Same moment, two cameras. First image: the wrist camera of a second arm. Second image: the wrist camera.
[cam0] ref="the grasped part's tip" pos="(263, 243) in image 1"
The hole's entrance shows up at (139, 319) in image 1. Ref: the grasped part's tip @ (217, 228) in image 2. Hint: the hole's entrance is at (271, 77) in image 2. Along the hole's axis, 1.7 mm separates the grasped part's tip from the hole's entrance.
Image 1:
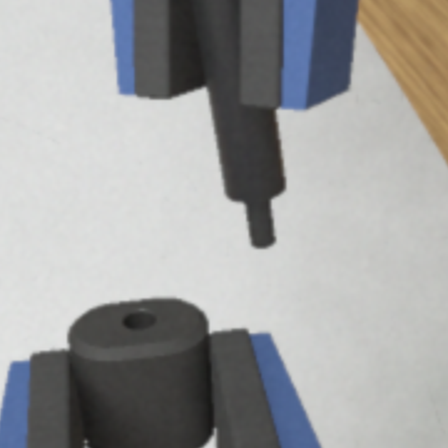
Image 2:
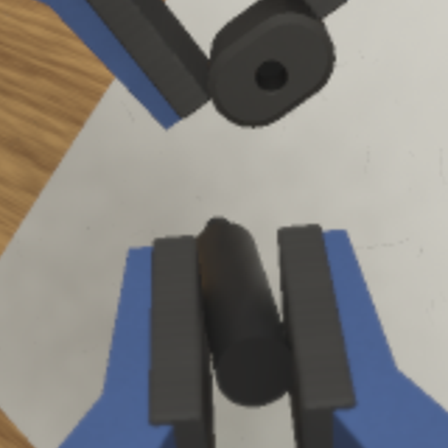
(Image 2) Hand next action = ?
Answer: Swing the grasped part's back end 6 degrees left, pivoting on its leading end. Shift the grasped part 8.8 mm right and 22.6 mm closer to the camera. Then push it straight in.
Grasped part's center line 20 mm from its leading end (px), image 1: (245, 120)
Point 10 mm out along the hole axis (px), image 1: (132, 258)
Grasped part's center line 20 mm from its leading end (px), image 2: (232, 284)
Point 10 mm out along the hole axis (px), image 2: (274, 94)
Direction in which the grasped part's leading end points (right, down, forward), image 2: [-0.09, -0.32, 0.94]
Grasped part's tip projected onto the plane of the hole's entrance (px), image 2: (217, 224)
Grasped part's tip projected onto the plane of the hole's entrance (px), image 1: (263, 252)
